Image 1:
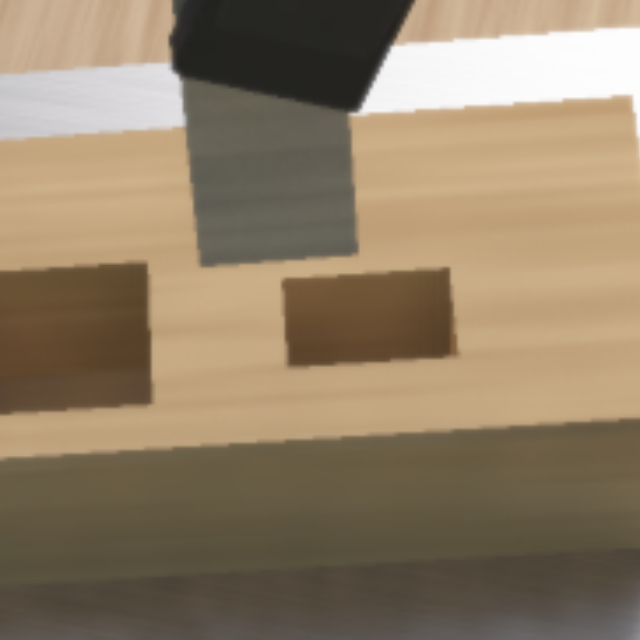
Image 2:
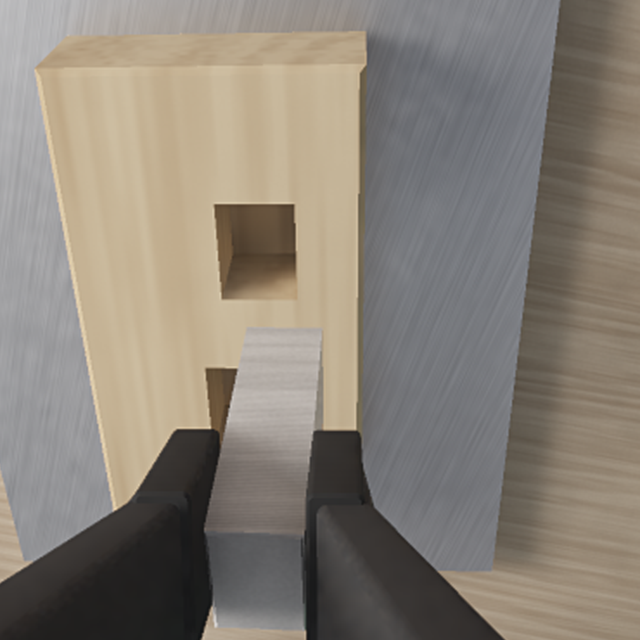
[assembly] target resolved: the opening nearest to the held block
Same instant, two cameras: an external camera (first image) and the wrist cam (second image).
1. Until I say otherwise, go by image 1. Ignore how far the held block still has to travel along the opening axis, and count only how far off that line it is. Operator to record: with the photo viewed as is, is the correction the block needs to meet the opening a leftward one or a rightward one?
Rightward

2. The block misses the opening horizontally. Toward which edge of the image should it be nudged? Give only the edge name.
right

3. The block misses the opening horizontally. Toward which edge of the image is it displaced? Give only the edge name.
left

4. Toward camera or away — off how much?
8 mm toward the camera.

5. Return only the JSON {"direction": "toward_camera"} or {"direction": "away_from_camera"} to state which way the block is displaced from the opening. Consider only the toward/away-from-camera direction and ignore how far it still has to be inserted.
{"direction": "toward_camera"}
